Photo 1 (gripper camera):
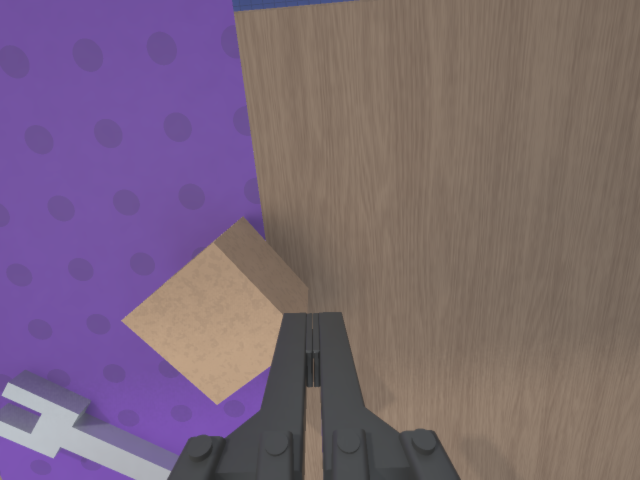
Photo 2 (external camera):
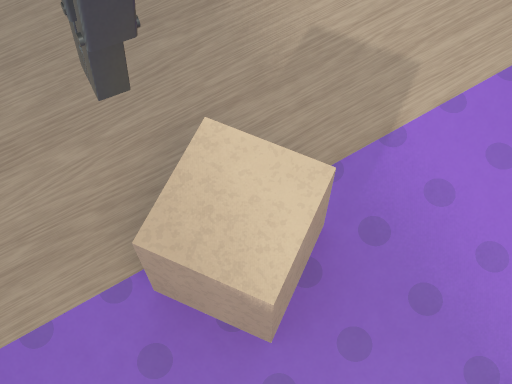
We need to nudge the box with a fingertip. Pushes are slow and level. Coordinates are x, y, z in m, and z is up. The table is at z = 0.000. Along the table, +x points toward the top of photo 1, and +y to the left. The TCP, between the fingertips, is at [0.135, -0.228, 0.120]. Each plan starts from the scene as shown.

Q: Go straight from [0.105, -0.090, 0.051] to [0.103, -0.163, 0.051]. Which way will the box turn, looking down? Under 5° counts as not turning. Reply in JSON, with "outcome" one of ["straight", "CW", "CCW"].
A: {"outcome": "CW"}

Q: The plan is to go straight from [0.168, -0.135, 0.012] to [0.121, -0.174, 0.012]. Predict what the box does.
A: It slides, and turns clockwise by about 40° (seen from above).

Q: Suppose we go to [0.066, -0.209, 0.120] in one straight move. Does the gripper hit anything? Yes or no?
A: No
